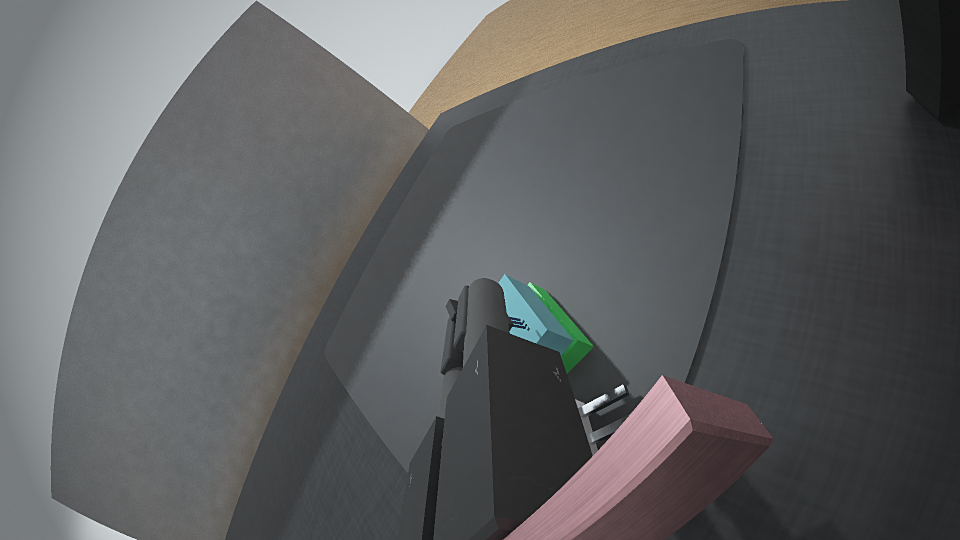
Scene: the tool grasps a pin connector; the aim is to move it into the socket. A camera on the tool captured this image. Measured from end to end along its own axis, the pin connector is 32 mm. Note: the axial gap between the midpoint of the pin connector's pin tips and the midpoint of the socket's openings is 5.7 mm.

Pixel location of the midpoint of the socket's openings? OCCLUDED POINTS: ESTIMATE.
(525, 325)
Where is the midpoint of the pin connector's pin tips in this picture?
(522, 323)
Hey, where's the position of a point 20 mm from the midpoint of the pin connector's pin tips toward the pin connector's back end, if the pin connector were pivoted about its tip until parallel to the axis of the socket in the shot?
(484, 308)
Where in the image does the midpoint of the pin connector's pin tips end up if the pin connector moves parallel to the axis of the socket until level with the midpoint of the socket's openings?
(532, 327)
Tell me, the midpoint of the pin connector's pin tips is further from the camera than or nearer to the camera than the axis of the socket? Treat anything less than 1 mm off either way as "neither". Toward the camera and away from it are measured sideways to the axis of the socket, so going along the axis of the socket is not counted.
nearer
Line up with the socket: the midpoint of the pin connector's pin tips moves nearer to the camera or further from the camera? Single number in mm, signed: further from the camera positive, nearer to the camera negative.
+4.4
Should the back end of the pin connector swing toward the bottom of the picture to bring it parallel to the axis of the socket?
no
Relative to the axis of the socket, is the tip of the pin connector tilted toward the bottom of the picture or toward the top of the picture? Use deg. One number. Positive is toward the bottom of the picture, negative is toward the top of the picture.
-9
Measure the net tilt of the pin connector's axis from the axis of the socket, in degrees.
10
